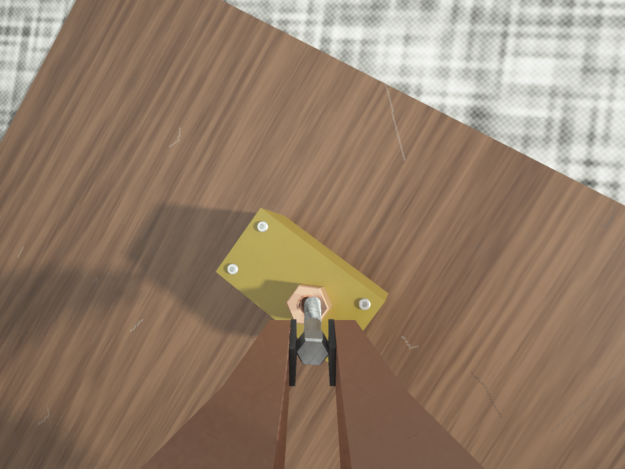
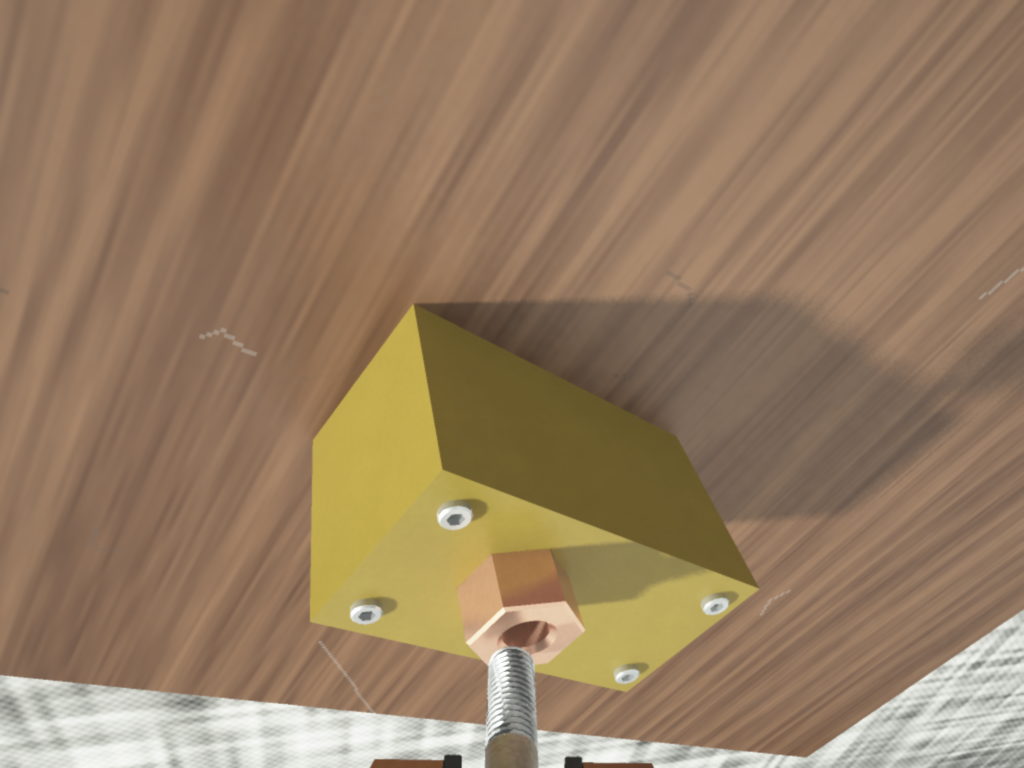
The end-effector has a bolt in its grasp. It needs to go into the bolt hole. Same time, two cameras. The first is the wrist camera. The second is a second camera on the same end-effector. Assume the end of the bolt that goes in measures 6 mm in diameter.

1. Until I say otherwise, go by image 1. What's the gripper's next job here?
Swing the bolt's back end 11 degrees to the left and 23 degrees toward the top of the picture, pivoting on its tip. Move the bolt 2.6 mm to the left and 1.1 mm toward the bottom of the picture. Then guide it straight in.
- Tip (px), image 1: (312, 303)
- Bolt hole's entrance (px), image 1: (307, 305)
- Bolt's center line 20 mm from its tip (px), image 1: (312, 333)
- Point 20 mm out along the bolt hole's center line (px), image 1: (293, 312)
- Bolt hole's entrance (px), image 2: (527, 638)
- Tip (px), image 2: (511, 664)
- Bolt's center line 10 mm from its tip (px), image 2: (511, 720)
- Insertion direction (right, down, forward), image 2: [-0.20, -0.62, 0.76]
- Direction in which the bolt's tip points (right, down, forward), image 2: [0.00, -0.29, 0.96]
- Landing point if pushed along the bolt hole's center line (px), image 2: (507, 646)
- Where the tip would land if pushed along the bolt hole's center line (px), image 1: (313, 302)
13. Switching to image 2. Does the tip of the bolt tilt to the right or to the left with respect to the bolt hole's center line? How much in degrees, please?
8 degrees right
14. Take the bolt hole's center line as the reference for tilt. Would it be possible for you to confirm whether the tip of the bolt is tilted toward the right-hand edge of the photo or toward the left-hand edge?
It is tilted toward the right-hand edge.
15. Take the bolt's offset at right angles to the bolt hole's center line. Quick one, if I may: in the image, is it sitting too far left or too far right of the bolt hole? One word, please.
left
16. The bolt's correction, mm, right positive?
2.7 mm
